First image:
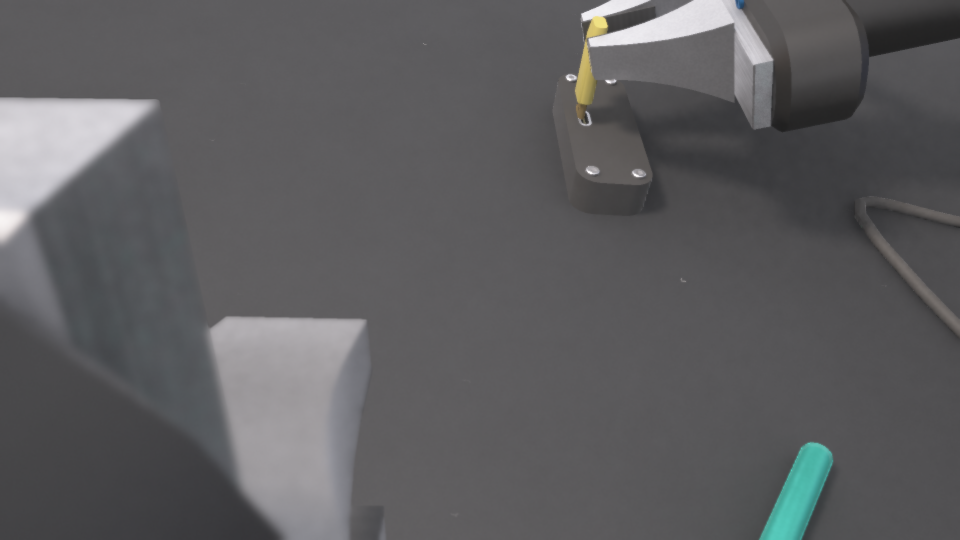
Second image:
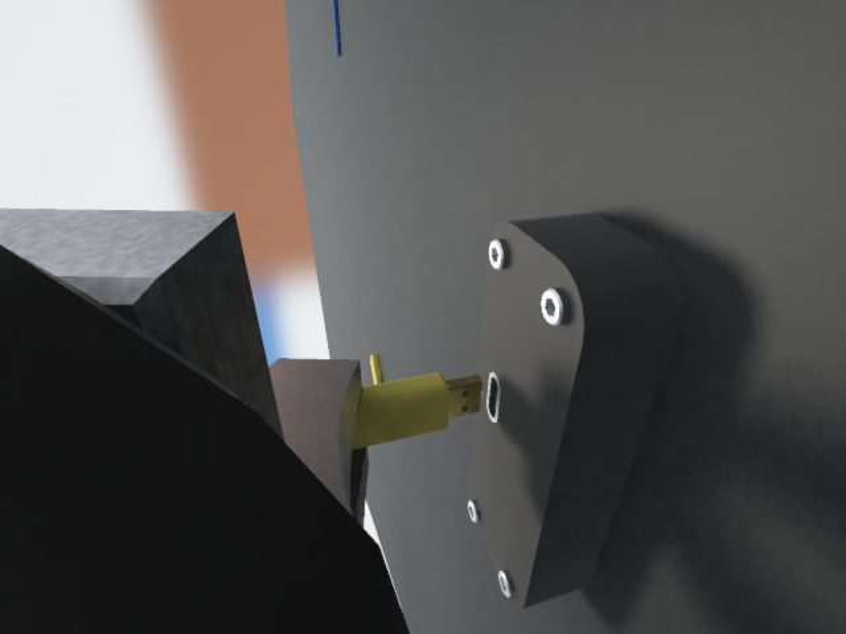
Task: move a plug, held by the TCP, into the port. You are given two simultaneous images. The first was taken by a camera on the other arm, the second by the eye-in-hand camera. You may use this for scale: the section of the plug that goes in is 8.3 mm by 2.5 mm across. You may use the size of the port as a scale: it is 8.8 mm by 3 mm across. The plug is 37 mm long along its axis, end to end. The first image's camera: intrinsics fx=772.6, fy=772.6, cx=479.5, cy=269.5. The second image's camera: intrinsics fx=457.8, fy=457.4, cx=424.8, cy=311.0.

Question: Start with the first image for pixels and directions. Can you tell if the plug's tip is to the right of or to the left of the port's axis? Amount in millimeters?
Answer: left, 2 mm

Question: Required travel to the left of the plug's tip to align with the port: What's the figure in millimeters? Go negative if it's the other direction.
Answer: -2
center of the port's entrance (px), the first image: x=584, y=118
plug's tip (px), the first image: x=579, y=113
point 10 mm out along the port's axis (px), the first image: x=589, y=95
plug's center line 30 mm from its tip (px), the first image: x=596, y=40
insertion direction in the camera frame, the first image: [-0.10, 0.72, 0.69]
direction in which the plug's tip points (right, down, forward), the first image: [-0.10, 0.72, 0.69]
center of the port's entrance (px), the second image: x=493, y=397
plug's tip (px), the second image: x=479, y=393
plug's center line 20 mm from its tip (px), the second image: x=372, y=415
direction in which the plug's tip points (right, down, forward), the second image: [0.96, -0.15, 0.25]
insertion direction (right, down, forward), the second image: [0.96, -0.15, 0.25]
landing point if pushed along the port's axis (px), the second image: x=488, y=391
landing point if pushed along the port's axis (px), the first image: x=578, y=117
